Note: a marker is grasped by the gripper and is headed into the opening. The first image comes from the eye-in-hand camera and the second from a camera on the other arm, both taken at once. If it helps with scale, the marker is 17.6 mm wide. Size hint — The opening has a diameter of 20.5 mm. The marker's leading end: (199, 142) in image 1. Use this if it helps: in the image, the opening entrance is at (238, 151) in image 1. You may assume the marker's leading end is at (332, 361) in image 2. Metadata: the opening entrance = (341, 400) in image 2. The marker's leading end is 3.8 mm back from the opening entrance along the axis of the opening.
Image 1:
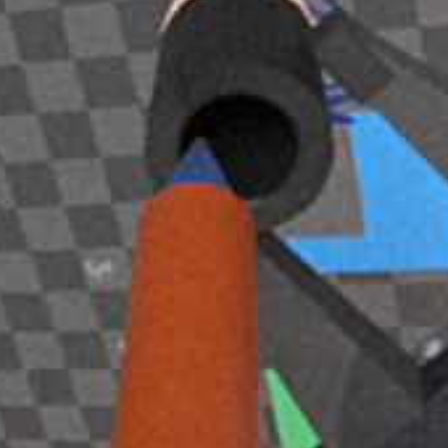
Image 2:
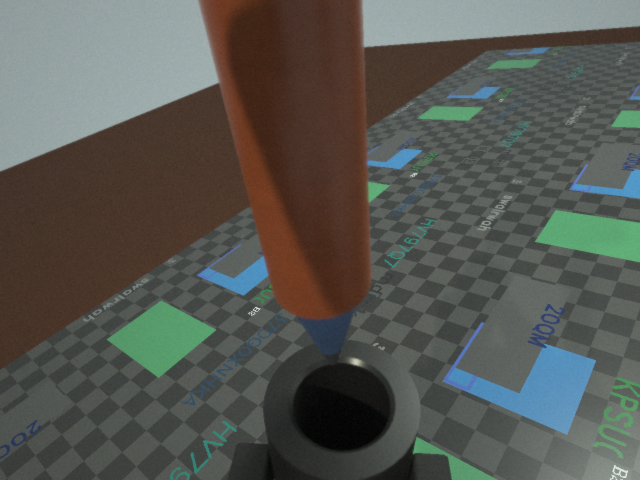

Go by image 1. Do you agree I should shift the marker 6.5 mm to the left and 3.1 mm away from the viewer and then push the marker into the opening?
No. That move goes the wrong way. Tilt the marker's tail end 6 degrees toward the viewer, pivoting on its leading end. Shift the marker 6.5 mm to the right and 3.1 mm away from the viewer. Then slide it straight in.
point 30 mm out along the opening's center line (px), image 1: (238, 239)
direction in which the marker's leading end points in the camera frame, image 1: [0.05, -0.54, 0.84]
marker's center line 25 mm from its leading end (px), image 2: (321, 282)
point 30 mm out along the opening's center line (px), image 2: (342, 297)
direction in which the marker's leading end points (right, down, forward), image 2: [0.08, 0.74, 0.67]
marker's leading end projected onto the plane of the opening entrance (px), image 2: (333, 372)
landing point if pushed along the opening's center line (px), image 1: (200, 133)

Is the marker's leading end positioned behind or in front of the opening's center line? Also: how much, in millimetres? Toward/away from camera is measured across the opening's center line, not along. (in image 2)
7.0 mm behind

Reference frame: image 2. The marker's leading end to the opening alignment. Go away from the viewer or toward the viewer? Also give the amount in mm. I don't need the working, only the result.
7.0 mm toward
